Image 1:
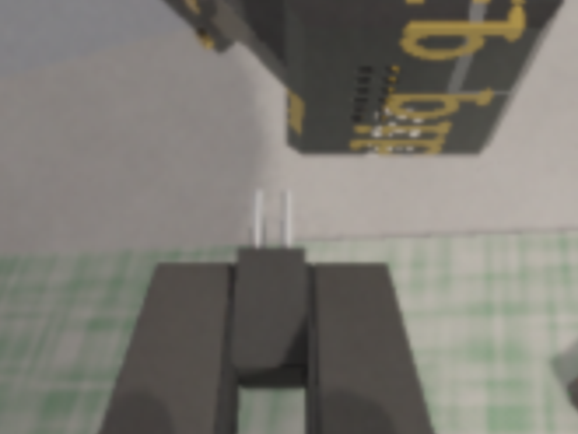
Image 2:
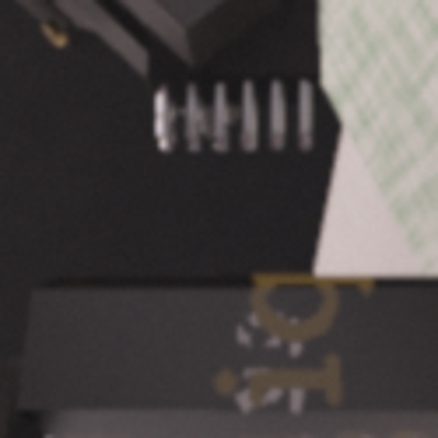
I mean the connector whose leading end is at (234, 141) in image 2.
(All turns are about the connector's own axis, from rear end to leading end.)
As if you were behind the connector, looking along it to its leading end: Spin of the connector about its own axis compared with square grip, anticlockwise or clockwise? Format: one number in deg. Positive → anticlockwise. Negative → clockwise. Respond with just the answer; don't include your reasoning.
0
